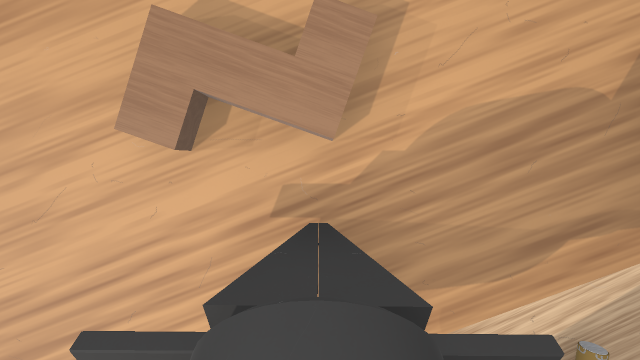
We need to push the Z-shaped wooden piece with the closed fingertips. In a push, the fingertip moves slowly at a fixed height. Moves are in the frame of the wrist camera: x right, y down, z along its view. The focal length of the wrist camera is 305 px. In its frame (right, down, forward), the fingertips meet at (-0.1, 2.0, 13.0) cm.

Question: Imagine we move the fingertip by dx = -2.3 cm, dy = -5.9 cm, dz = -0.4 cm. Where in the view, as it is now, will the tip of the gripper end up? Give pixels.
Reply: (262, 86)

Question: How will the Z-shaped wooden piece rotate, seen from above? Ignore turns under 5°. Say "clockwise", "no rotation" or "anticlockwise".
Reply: anticlockwise

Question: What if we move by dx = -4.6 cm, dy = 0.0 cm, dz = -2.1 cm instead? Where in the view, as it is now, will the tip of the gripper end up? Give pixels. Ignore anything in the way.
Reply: (189, 236)
